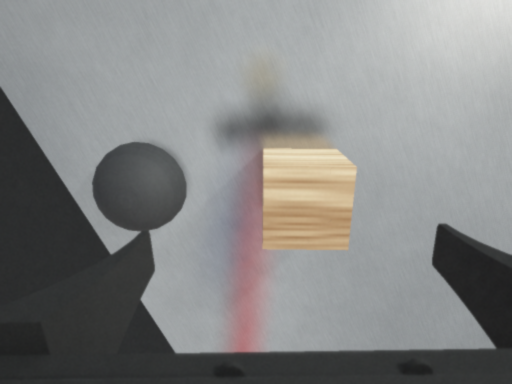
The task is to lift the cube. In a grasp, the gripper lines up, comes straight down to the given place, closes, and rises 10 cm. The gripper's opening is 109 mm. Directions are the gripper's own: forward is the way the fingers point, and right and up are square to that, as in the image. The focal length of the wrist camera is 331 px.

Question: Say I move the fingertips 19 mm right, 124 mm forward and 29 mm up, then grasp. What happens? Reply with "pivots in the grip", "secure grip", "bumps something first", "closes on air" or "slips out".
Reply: closes on air

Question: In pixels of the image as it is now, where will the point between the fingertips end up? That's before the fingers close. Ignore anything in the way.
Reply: (303, 128)

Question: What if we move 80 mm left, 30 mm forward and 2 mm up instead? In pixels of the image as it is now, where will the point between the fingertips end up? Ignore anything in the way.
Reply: (118, 217)

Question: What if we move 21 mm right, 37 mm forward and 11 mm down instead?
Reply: (327, 231)

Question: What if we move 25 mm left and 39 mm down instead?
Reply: (232, 330)
